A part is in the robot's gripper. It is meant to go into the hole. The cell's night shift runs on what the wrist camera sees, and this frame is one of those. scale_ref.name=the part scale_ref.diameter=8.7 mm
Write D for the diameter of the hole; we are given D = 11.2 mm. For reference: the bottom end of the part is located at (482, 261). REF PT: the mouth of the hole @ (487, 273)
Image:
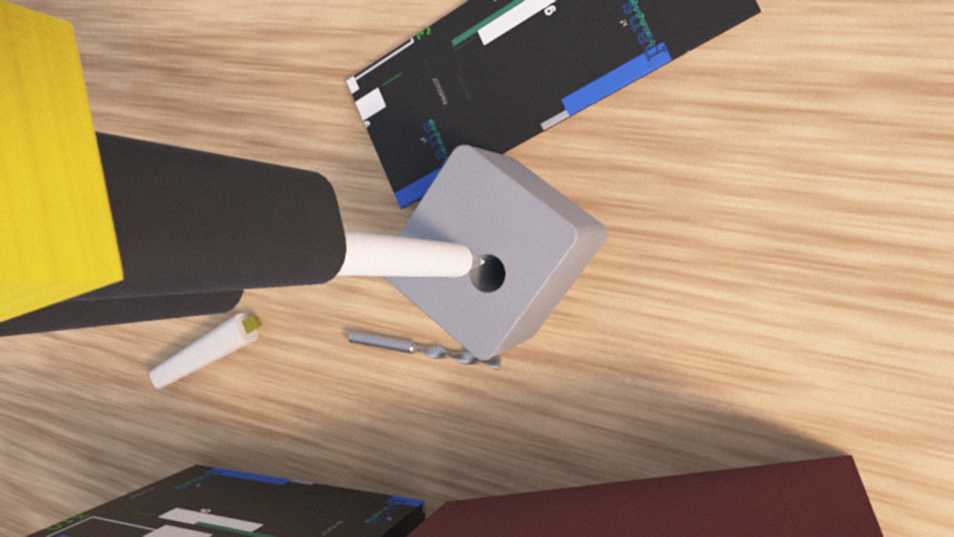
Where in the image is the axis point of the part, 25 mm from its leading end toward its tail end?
(444, 259)
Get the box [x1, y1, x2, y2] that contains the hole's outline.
[469, 253, 505, 292]
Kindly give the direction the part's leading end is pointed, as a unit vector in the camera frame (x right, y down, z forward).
[0.40, 0.02, 0.92]
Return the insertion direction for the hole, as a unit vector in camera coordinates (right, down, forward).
[0.38, -0.06, 0.92]
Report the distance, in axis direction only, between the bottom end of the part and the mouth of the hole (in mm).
0.4
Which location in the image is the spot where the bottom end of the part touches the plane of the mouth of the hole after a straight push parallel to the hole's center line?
(483, 261)
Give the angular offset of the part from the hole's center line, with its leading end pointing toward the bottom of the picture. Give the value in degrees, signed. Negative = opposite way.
+4
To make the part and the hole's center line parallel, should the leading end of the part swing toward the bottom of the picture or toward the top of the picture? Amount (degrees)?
4 degrees up
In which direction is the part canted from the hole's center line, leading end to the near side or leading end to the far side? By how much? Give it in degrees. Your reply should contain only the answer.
1 degree to the near side
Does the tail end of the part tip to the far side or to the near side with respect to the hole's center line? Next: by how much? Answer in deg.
1 degree to the far side
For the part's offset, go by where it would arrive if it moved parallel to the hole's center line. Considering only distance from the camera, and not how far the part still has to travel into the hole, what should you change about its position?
Move it closer to the camera
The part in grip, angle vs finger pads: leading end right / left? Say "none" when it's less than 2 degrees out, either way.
none
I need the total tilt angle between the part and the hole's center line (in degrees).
4
